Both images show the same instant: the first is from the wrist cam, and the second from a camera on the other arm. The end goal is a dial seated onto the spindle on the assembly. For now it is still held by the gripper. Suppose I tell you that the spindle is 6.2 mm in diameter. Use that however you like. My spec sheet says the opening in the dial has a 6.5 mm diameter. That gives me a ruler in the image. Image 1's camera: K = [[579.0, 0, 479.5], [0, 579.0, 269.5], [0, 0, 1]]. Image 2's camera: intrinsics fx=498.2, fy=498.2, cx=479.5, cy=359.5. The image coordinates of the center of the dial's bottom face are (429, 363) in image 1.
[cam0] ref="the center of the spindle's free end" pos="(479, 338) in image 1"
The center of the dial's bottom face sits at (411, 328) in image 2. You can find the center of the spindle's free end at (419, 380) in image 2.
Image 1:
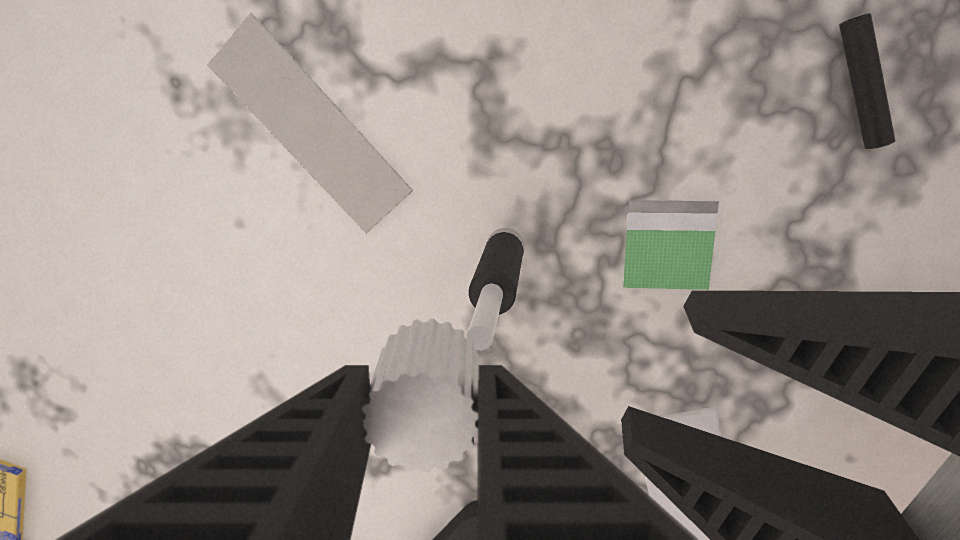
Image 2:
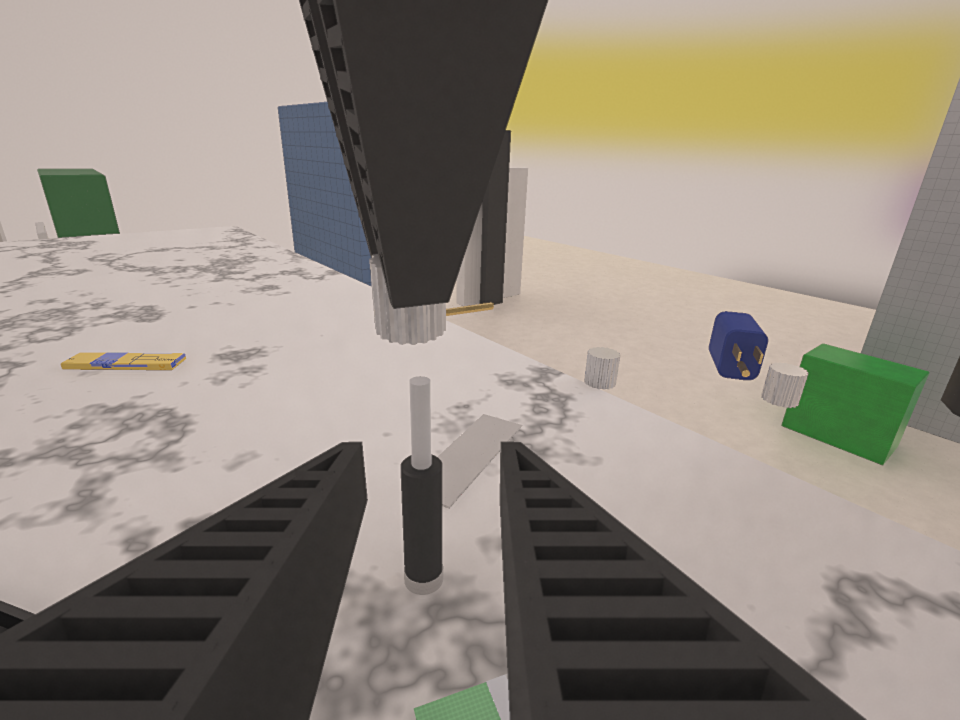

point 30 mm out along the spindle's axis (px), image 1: (459, 407)
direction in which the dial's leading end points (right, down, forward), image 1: [0.00, -0.35, 0.94]
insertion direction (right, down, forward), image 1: [0.12, -0.31, 0.94]
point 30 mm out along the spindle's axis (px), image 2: (417, 279)
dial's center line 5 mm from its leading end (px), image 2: (410, 312)
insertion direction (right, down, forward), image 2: [-0.03, 0.92, 0.40]
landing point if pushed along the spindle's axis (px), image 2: (412, 368)
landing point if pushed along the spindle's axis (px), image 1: (441, 337)
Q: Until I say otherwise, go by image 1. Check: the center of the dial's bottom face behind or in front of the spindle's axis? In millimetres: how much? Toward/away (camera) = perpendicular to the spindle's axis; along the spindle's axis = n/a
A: behind, 3.1 mm
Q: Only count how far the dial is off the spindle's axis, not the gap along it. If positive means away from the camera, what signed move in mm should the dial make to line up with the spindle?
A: -3.1 mm
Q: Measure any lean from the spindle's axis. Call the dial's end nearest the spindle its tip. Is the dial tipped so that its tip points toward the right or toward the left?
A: Its tip points toward the left.
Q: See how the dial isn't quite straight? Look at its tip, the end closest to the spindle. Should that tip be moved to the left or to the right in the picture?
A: Right
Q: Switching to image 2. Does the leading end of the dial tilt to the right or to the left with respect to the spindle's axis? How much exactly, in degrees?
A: right, 0.8°
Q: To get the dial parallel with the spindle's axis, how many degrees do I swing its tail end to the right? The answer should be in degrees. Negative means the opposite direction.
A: +0.8
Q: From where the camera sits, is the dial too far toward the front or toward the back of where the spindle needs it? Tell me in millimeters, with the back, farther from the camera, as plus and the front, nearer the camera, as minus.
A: +8.6 mm
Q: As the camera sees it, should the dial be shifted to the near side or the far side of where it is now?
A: the near side
